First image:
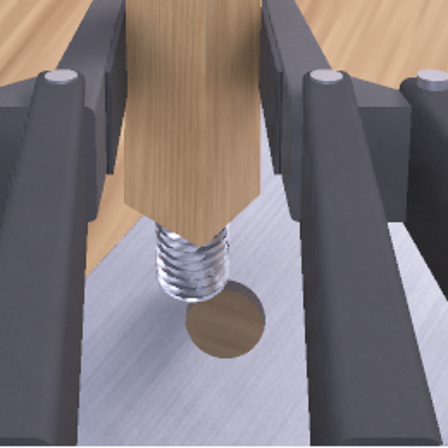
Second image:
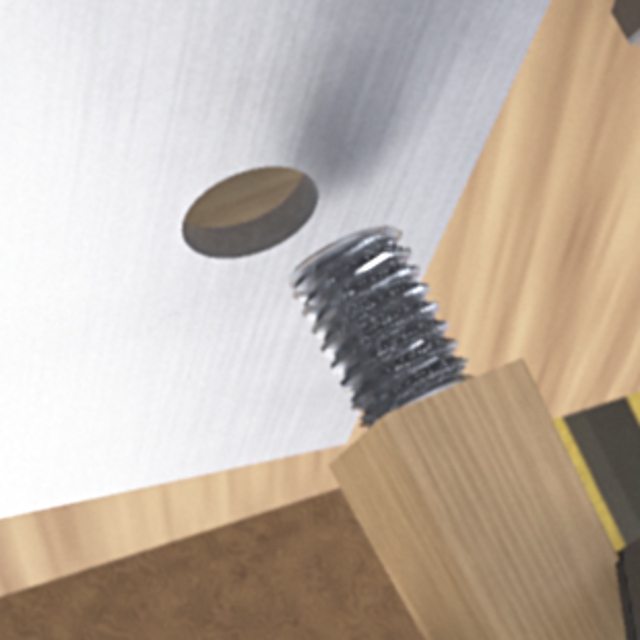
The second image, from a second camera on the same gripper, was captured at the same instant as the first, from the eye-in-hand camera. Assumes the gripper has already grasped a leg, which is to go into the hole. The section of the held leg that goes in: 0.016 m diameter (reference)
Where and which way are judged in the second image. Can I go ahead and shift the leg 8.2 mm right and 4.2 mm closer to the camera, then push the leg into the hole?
No. That move goes the wrong way. Tilt the leg's back end 3.2° left and 17.1° closer to the camera, pivoting on its leading end. Shift the leg 8.2 mm left and 4.2 mm closer to the camera. Then push it straight in.

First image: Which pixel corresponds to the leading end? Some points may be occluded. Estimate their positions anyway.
[192, 275]

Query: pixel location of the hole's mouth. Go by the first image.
[225, 317]

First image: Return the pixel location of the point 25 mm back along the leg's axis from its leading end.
[192, 185]

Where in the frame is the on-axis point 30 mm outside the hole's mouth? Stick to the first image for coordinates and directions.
[228, 249]

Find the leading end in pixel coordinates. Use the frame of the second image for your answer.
[342, 254]

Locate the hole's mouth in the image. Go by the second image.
[251, 214]

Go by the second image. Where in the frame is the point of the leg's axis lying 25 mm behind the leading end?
[434, 432]

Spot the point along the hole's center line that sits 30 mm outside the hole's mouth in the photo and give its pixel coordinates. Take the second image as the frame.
[339, 417]

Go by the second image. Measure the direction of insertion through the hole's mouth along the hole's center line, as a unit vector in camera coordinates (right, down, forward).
[-0.41, -0.85, 0.33]

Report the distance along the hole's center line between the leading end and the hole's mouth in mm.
7.7 mm

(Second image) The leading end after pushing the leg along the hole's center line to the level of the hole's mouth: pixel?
[320, 206]

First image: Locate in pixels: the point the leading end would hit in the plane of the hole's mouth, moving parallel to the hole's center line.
[192, 292]

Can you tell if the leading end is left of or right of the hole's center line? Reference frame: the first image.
Left

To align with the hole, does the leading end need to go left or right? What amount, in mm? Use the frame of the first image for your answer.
7.4 mm right
